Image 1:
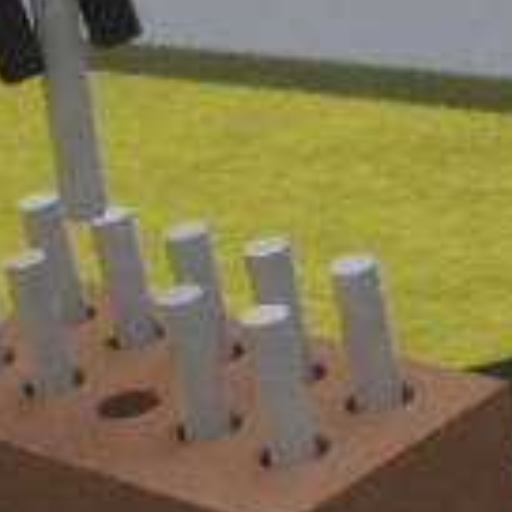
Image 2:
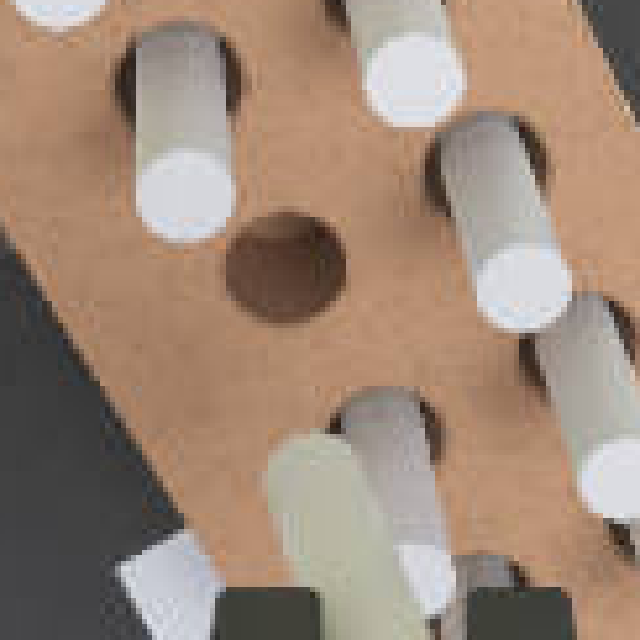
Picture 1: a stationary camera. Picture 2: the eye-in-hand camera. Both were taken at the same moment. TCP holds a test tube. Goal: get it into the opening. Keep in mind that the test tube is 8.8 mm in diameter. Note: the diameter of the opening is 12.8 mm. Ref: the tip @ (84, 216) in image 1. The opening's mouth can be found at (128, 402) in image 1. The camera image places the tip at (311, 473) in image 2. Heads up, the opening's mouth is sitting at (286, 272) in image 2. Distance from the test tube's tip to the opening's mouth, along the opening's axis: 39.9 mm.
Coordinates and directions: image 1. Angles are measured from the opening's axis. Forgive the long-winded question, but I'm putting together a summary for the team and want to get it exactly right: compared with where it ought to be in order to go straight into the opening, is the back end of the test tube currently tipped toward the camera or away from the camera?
Away
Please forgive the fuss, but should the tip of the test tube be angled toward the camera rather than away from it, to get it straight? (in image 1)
No
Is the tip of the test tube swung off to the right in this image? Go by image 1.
No.
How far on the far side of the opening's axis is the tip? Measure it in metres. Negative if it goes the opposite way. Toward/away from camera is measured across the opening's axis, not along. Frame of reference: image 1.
-0.0008
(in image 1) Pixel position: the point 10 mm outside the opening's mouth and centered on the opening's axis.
(117, 356)
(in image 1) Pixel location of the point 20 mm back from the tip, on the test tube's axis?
(70, 115)
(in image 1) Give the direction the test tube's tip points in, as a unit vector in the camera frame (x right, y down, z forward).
[0.14, 0.97, 0.19]
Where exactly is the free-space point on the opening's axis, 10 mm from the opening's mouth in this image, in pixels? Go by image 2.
(291, 315)
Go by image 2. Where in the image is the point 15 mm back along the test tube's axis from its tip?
(339, 550)
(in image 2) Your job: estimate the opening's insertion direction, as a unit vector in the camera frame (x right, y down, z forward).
[-0.09, -0.40, 0.91]
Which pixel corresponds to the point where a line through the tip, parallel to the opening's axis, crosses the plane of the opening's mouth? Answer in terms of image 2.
(286, 279)
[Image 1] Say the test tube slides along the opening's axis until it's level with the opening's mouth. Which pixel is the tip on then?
(129, 403)
